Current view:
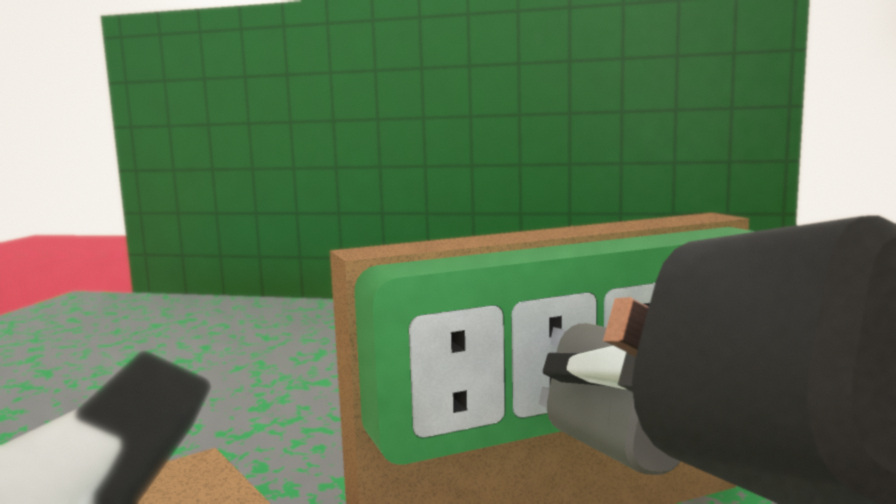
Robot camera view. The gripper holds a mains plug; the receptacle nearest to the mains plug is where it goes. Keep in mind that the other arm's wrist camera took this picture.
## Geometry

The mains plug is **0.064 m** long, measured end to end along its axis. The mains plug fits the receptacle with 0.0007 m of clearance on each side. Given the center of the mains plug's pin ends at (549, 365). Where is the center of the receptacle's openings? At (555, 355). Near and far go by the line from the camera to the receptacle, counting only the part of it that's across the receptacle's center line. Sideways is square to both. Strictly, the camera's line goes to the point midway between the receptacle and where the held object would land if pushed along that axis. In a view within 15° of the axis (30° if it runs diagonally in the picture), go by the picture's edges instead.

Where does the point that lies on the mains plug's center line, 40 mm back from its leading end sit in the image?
(616, 392)

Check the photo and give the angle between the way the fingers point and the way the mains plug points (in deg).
11°

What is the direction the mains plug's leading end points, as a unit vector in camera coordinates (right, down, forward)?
[-0.39, -0.07, 0.92]

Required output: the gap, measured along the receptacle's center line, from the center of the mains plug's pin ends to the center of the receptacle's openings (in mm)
1.5 mm

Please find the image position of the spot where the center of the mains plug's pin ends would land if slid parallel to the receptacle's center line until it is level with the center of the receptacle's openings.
(547, 364)

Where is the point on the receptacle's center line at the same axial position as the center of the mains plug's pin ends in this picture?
(557, 356)

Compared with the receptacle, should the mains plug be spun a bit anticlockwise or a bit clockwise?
anticlockwise

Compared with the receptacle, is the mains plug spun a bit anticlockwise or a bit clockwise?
clockwise

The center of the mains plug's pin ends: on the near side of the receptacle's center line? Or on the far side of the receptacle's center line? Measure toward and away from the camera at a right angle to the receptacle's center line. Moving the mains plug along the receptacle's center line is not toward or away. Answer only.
near side

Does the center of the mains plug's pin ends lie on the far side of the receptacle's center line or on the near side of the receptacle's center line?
near side

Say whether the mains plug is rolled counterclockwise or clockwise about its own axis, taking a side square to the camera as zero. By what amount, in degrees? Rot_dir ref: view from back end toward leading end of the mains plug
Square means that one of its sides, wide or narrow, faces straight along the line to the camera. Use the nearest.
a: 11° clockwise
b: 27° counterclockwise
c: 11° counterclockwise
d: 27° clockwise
c

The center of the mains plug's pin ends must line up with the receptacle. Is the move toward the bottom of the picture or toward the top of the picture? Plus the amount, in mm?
up, 4.4 mm

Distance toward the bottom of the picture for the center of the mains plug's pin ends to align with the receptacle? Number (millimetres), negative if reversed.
-4.4

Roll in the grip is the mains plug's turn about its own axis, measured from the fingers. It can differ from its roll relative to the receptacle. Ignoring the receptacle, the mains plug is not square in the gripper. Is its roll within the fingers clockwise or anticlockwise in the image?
Anticlockwise

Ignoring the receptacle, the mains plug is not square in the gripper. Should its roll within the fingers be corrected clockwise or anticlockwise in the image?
Clockwise

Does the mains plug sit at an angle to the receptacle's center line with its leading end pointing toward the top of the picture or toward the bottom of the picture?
down
